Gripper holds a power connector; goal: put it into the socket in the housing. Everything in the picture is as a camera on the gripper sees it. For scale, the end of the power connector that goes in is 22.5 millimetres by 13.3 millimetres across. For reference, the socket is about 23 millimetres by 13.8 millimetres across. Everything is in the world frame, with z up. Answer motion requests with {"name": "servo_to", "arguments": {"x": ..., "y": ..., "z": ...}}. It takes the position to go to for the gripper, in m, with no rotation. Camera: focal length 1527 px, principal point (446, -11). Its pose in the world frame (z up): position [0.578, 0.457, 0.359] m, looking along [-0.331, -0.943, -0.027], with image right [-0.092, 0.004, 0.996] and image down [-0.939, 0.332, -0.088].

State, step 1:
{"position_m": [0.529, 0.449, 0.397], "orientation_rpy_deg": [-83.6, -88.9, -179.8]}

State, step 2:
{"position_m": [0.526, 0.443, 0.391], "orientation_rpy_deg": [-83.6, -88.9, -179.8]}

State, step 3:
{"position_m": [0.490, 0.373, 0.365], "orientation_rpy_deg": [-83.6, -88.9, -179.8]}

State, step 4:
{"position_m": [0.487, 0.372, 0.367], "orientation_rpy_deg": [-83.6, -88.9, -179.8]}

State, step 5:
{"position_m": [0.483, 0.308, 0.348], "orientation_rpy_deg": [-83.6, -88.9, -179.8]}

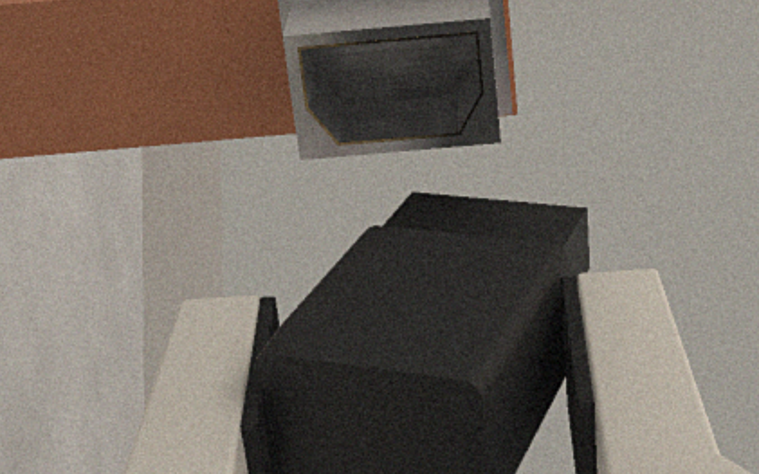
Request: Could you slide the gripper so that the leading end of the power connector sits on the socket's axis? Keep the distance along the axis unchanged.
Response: {"name": "servo_to", "arguments": {"x": 0.497, "y": 0.308, "z": 0.335}}
